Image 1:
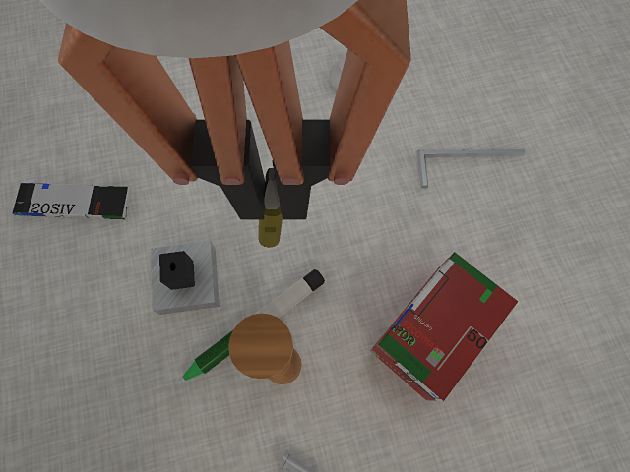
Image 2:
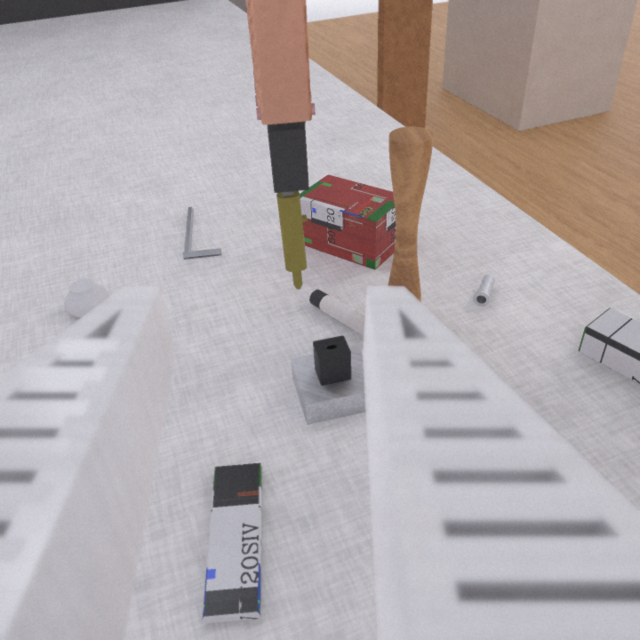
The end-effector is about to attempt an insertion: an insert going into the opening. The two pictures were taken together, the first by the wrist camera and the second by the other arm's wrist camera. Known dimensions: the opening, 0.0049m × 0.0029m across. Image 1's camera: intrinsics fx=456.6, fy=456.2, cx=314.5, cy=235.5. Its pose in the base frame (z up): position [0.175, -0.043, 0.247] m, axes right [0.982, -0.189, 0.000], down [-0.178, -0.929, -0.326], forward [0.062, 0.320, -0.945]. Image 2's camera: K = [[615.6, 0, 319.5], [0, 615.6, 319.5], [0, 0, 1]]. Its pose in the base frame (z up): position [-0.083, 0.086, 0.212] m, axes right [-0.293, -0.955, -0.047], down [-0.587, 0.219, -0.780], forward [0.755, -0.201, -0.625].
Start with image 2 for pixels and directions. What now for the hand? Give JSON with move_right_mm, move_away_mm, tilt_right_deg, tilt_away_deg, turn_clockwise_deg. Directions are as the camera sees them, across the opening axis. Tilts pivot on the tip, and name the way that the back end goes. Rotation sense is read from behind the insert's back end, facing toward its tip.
{"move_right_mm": 13.8, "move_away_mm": -46.1, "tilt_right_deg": 2, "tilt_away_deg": -7, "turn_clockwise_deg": -8}
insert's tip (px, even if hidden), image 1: [268, 245]
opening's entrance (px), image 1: [172, 266]
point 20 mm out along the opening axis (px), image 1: [159, 255]
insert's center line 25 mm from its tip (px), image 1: [269, 227]
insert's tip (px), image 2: [298, 288]
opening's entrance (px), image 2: [331, 347]
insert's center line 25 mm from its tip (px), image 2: [293, 244]
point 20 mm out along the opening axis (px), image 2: [330, 312]
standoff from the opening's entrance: 0.0 cm
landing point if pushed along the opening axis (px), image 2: [298, 289]
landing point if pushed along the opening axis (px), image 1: [268, 245]
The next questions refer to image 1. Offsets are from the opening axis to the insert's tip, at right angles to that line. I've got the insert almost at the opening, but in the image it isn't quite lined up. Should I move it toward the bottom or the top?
bottom
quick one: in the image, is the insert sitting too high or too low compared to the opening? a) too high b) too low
a
